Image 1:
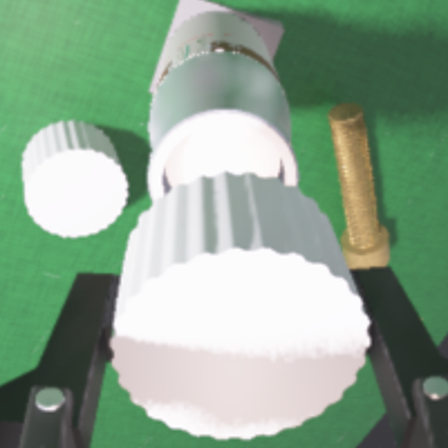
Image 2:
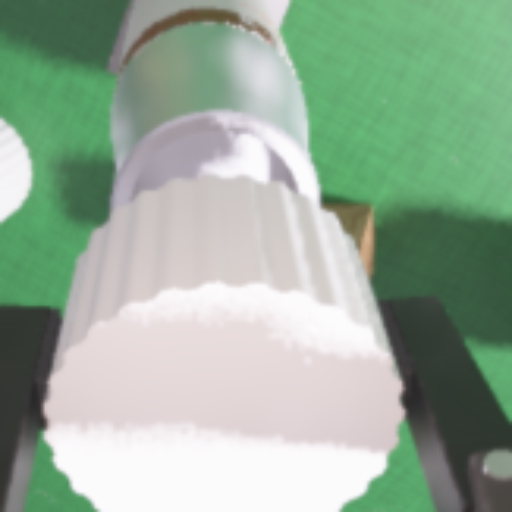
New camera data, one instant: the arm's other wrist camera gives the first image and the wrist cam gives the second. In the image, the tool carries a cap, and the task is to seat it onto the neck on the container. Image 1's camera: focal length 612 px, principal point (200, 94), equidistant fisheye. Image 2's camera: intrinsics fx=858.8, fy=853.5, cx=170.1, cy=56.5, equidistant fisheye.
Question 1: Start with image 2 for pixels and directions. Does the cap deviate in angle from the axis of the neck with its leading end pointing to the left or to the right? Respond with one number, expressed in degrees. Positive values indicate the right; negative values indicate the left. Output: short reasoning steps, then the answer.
Leading end at (219, 304)
30 mm back along its center line: (224, 425)
If it were straight, that would be at (228, 425)
The difference has a component of 3.9 px to the left
At about 7.42 px/mm, that's 3.9 / 7.42 = 0.5 mm
Its back end leans asin(0.5 / 30) = 1° that way, so its leading end points to the right
So: 1

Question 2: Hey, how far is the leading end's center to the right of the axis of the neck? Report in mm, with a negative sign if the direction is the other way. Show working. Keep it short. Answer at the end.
Leading end at (219, 304), neck at (216, 209)
Gap along the axis ≈ 38.8 mm
Pushed straight on, it lands at (211, 197)
Its miss has a component of 3.8 px to the left
Scale that way ≈ 4.88 px/mm
Offset = 3.8 / 4.88 = 0.8 mm
So: -0.8

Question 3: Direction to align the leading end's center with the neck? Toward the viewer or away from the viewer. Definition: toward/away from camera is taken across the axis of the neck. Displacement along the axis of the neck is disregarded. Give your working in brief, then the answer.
Image 2: leading end at (219, 304), neck at (216, 209)
Image 1: leading end at (232, 266), neck at (223, 182)
Let g be the gap along the axis, d the offset away from image 2's camera, and s the offset to the right in image 2
s ≈ -0.8 mm
In image 2 it looks 15.9 mm out along the axis: 0.47 g + 0.88 d = 15.9
In image 1 it looks 19.4 mm out along the axis: 0.44 g - 0.9 d + 0.02 s = 19.4
Solving: g = 38.8 mm, d = -2.6 mm
So: away

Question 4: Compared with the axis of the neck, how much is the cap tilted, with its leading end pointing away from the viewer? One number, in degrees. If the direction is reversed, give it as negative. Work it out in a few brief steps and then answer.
If it were straight, the cap would be seen about 35° from end-on
It's seen about 34° from end-on
Its back end leans 35 - 34 = 1° toward the viewer, so its leading end points away from the viewer
So: 1
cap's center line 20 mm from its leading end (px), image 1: (237, 320)
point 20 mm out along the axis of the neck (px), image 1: (225, 216)
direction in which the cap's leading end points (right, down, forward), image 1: [-0.01, -0.31, 0.95]
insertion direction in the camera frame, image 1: [0.01, -0.31, 0.95]
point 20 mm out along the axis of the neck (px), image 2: (220, 259)
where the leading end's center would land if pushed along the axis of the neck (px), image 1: (227, 190)
